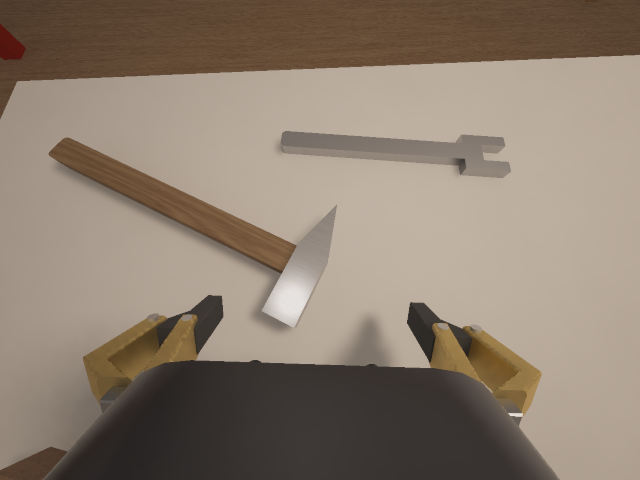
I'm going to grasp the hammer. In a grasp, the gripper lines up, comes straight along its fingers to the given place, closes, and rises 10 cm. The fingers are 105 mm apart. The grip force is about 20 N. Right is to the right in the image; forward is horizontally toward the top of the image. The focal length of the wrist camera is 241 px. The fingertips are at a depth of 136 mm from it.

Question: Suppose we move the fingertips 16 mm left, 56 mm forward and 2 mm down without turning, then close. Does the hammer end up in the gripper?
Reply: No

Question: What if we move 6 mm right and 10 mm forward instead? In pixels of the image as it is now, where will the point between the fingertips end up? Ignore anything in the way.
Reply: [326, 291]

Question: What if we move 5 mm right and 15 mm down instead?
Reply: [324, 311]

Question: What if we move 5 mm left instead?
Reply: [306, 309]
